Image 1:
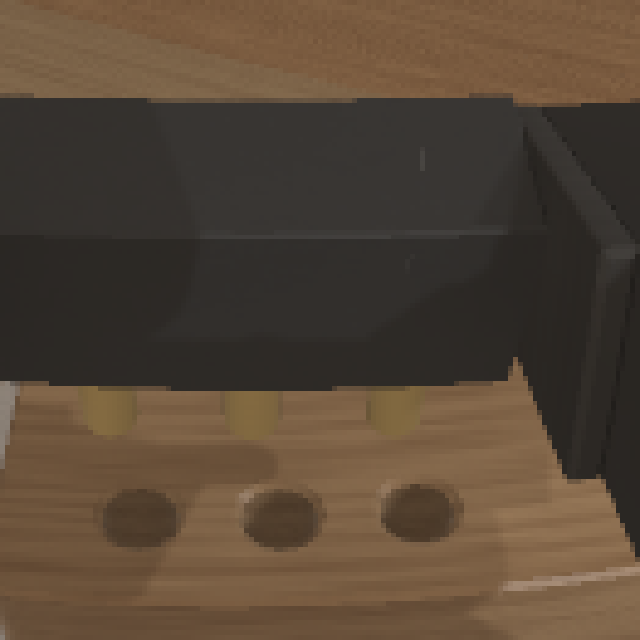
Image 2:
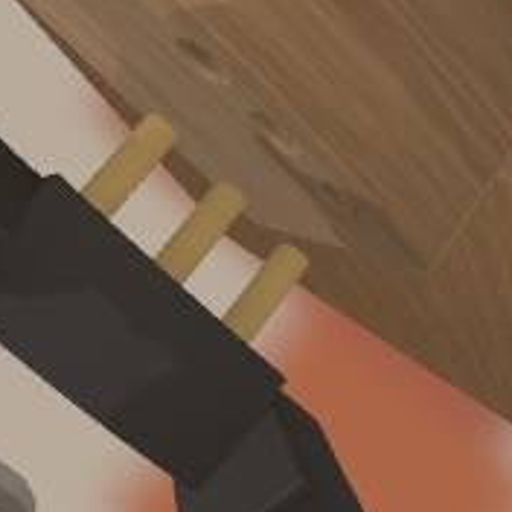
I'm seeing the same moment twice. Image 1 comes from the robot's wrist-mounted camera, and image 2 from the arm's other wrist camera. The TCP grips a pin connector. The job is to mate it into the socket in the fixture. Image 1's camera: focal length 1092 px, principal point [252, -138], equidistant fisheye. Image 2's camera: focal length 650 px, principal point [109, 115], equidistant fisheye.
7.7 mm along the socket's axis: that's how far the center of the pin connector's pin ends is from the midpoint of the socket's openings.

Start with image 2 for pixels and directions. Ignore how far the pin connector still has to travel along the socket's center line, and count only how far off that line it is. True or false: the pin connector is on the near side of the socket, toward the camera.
False
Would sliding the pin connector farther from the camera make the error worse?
Yes
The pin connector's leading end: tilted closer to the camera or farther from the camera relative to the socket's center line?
farther
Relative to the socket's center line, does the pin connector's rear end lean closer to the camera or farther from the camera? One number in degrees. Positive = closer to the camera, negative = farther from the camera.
8
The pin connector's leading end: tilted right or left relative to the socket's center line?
left
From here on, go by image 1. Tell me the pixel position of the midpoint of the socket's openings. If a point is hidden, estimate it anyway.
[279, 514]
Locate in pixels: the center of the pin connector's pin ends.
[252, 416]
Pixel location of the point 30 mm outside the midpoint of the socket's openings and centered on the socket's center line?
[289, 268]
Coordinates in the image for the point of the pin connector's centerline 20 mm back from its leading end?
[252, 272]
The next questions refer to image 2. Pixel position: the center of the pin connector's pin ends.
[231, 192]
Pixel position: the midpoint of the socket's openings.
[274, 133]
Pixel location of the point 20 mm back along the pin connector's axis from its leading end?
[128, 318]
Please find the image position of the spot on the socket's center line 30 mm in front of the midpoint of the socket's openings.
[101, 326]
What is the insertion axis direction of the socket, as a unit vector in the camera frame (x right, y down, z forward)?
[0.68, -0.72, 0.14]
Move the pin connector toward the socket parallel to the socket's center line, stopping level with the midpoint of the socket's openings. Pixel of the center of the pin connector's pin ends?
[270, 147]
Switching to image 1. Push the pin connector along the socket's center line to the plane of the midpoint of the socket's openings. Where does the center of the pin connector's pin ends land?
[251, 469]
